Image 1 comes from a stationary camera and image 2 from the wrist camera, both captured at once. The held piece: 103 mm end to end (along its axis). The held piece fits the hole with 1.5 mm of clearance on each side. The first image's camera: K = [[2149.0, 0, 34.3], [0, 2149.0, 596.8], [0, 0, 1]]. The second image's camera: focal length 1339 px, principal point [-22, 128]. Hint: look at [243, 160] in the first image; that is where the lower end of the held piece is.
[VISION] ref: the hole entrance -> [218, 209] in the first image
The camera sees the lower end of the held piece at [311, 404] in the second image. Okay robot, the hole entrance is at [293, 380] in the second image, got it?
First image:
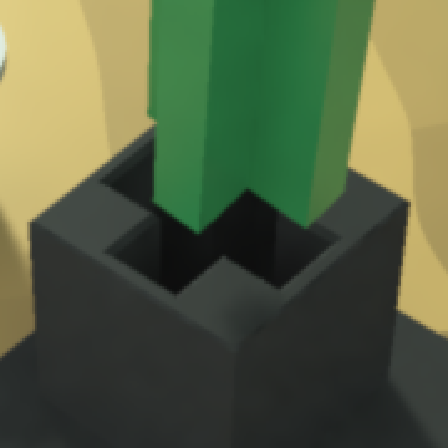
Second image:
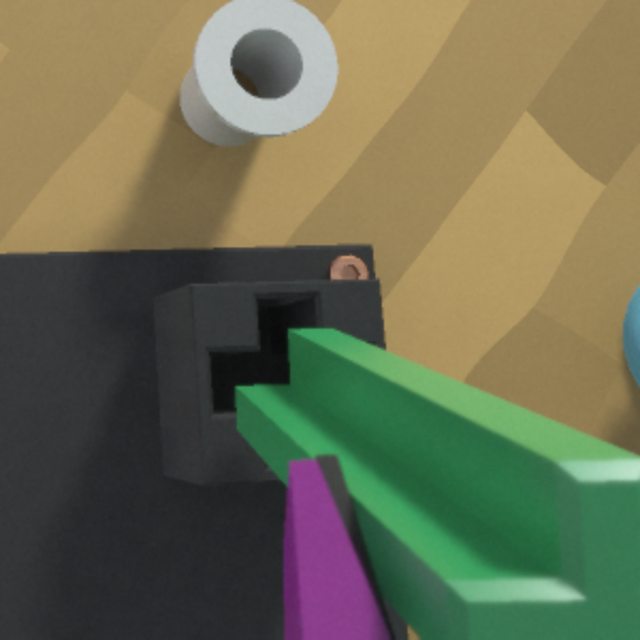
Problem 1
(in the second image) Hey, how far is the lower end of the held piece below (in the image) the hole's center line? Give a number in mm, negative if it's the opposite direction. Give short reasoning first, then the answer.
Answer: Tip at [311, 404], hole at [293, 380]
Gap along the axis ≈ 9.7 mm
Pushed straight in, it lands at [291, 404]
Its miss has a component of 24.6 px toward the bottom of the picture
Scale that way ≈ 6.79 px/mm
Offset = 24.6 / 6.79 = 3.6 mm
Answer: 3.6
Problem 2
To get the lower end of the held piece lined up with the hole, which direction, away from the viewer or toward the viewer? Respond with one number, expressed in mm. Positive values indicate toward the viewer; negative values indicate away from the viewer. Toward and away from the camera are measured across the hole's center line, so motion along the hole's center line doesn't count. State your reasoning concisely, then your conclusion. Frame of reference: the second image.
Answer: The second image: tip at [311, 404], hole at [293, 380]
The first image: tip at [243, 160], hole at [218, 209]
Let g be the gap along the axis, d the offset away from the second image's camera, and s the offset downward in the second image
s ≈ 3.6 mm
In the second image it looks 2.2 mm out along the axis: 0.29 g + 0.96 d - 0.03 s = 2.2
In the first image it looks 5.2 mm out along the axis: 0.73 g + 0.53 d - 0.44 s = 5.2
Solving: g = 9.7 mm, d = -0.5 mm
Answer: -0.5
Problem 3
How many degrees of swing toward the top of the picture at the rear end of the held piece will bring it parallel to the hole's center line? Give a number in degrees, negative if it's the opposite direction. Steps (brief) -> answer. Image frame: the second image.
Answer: Tip at [311, 404]
50 mm back along its center line: [405, 473]
If it were straight, that would be at [456, 405]
The difference has a component of 67.0 px toward the bottom of the picture
At about 9.7 px/mm, that's 67.0 / 9.7 = 6.9 mm
Its rear end leans asin(6.9 / 50) = 8° that way, so its tip points toward the top of the picture
Answer: 8
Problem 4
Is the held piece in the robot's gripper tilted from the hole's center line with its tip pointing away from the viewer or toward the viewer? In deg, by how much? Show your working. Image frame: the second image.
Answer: Tip at [311, 404]
50 mm back along its center line: [405, 473]
If it were straight, that would be at [456, 405]
The difference has a component of 53.9 px toward the viewer
At about 9.17 px/mm, that's 53.9 / 9.17 = 5.9 mm
Its rear end leans asin(5.9 / 50) = 7° that way, so its tip points away from the viewer
Answer: 7° away
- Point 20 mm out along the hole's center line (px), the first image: [223, 65]
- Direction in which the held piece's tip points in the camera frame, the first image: [0.03, 0.44, 0.90]
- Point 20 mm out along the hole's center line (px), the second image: [336, 377]
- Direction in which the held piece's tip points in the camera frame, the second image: [0.05, 0.06, 1.00]
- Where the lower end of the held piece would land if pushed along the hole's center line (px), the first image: [241, 227]
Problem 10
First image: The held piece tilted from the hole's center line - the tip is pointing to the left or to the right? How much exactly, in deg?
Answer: 2° left
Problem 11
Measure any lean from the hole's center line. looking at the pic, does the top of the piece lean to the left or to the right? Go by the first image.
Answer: right
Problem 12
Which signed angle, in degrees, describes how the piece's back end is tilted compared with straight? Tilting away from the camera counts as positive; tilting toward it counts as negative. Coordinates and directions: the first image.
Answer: -10°
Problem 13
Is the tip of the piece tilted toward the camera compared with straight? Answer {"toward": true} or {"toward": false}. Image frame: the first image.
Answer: {"toward": false}
